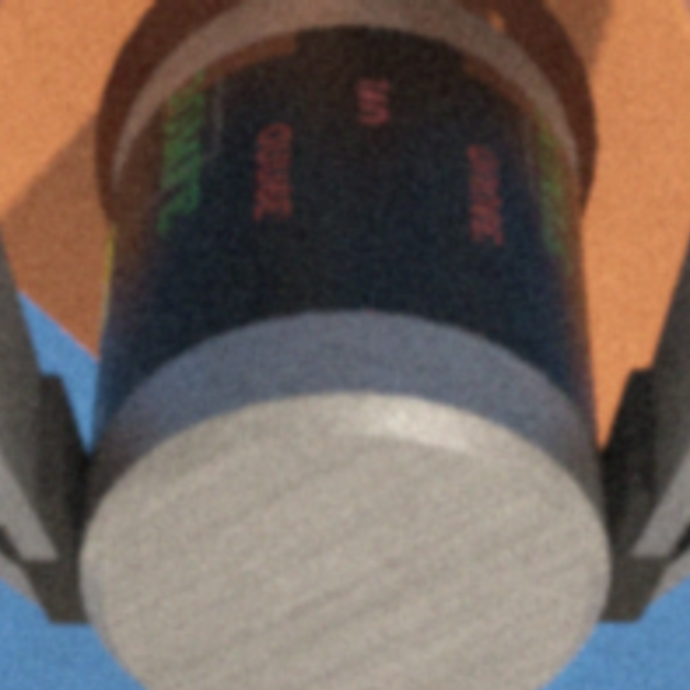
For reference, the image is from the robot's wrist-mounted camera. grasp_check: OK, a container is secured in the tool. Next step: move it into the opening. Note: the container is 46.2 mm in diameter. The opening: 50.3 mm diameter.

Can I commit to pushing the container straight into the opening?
Yes. It's lined up and straight, so push it straight in.
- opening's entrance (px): [344, 176]
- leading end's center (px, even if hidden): [344, 196]
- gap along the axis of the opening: 1.7 mm
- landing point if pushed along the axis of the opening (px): [344, 184]
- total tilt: 0°
